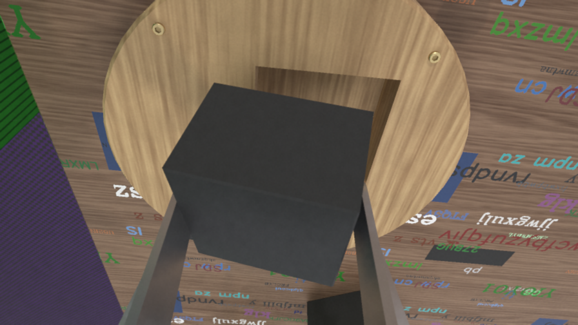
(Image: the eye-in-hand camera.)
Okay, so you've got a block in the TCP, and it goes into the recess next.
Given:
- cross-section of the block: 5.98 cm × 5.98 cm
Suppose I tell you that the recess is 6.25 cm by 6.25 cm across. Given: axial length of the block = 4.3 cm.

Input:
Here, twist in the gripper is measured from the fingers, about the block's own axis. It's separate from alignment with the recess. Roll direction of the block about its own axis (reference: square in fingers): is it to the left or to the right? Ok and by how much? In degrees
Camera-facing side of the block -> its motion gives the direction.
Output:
1.1° right
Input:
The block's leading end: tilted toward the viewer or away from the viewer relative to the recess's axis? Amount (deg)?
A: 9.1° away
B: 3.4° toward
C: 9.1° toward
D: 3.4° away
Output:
C
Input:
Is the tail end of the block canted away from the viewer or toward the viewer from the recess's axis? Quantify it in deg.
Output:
9.1° away
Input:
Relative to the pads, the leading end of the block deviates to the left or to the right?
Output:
right
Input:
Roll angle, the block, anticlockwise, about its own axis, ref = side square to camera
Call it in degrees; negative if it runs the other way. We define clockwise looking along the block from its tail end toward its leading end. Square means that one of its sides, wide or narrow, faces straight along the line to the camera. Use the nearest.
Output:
10.4
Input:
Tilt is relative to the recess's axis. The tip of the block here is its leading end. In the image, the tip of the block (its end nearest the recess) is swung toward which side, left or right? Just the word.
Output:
right
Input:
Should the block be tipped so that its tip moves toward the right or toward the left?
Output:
Its tip should move toward the left.
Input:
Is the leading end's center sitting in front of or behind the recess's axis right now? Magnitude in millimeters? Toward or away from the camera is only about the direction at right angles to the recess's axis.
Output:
5.8 mm in front
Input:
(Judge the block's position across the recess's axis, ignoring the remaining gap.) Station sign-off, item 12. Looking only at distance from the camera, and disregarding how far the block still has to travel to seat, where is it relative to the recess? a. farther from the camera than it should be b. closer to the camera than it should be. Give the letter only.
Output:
b
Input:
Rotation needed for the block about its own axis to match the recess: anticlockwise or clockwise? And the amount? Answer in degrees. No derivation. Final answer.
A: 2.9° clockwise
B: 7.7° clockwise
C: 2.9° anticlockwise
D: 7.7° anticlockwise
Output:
A
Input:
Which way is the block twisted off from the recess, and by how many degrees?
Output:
Counterclockwise, 2.9°
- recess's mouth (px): (317, 132)
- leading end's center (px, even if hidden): (289, 149)
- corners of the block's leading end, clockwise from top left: (216, 83), (371, 111), (346, 200), (232, 175)
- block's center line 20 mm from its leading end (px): (277, 185)
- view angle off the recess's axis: 36.4°
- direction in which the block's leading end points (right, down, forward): [0.24, -0.75, 0.61]
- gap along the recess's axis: 19.2 mm
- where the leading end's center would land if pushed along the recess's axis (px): (290, 123)
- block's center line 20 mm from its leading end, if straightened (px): (289, 181)
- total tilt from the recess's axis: 16.4°
